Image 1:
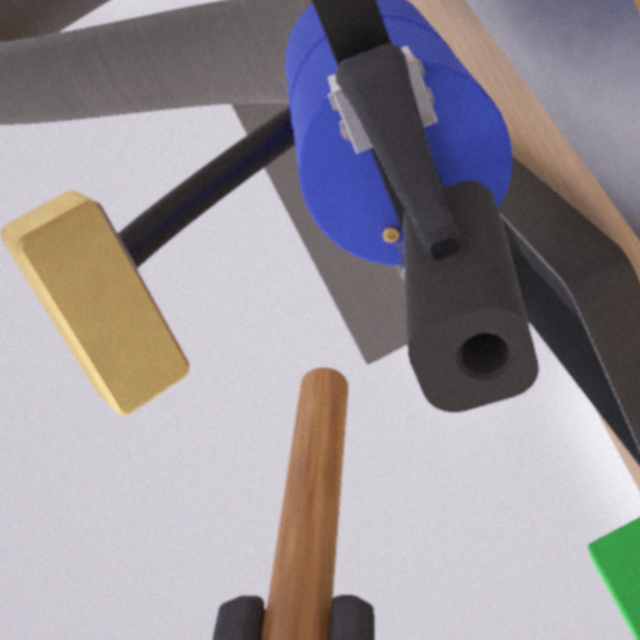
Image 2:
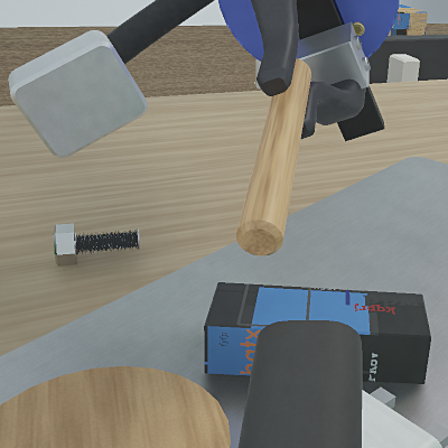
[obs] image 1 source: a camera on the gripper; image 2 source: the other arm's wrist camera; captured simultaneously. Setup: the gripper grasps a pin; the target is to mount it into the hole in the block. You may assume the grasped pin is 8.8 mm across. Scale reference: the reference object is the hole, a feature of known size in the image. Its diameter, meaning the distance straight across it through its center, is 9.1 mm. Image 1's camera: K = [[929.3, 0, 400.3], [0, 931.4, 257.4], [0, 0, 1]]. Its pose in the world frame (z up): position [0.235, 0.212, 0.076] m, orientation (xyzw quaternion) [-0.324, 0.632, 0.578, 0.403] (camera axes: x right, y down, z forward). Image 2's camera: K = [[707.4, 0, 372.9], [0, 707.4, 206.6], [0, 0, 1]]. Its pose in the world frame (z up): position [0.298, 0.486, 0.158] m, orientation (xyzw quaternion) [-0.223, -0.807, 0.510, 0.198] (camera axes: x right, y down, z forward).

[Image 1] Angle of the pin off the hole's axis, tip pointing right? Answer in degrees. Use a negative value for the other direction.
0
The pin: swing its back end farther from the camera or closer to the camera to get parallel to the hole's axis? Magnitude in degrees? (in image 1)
Closer, 1 degree
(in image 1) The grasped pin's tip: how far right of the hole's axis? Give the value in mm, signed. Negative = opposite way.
-29
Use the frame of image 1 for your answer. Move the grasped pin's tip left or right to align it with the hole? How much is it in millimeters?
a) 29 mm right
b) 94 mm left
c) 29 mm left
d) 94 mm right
a
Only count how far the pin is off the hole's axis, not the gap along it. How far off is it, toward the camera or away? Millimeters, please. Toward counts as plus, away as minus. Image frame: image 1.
-1 mm
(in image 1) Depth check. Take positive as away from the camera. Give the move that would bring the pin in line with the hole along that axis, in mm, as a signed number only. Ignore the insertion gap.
-1
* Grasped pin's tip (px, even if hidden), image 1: (324, 383)
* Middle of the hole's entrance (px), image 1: (485, 356)
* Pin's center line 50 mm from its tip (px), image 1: (299, 608)
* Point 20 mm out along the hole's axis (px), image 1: (496, 423)
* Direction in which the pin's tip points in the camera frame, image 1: [0.00, -0.48, 0.88]
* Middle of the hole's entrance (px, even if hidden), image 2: (308, 368)
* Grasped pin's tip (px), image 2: (258, 242)
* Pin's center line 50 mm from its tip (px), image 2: (287, 110)
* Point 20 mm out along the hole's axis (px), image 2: (314, 299)
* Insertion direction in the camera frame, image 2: [0.01, 0.59, -0.81]
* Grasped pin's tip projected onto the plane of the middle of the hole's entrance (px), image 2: (254, 262)
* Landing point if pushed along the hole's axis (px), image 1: (326, 364)
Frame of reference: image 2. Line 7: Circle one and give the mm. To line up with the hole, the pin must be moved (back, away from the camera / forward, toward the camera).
Back, away from the camera, 26 mm
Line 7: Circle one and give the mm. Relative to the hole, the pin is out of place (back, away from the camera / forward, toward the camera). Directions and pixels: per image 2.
Forward, toward the camera, 26 mm
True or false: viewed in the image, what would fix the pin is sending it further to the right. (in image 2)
True
